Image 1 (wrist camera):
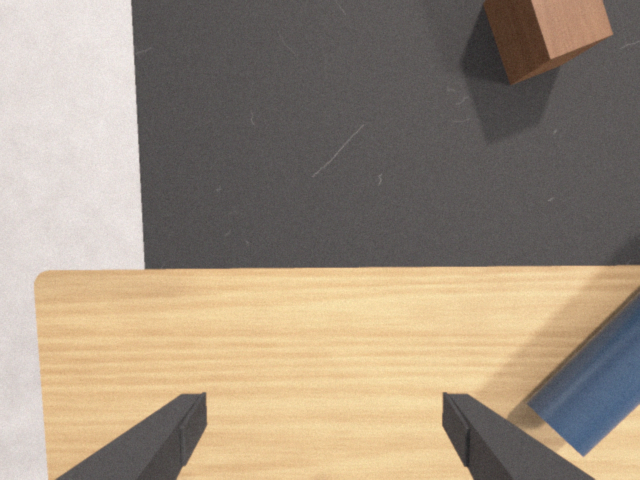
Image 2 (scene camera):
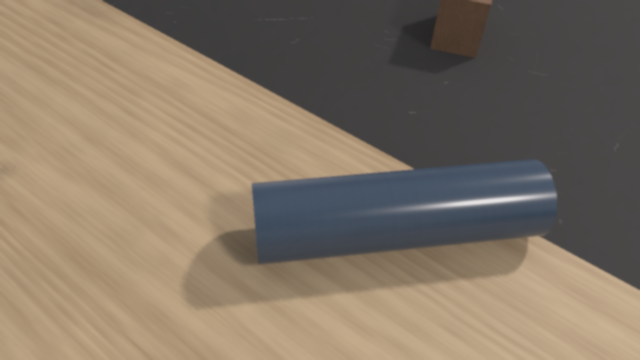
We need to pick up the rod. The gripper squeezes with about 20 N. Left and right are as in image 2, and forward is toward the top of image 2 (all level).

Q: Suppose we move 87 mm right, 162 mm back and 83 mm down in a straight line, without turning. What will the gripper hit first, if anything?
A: Nothing
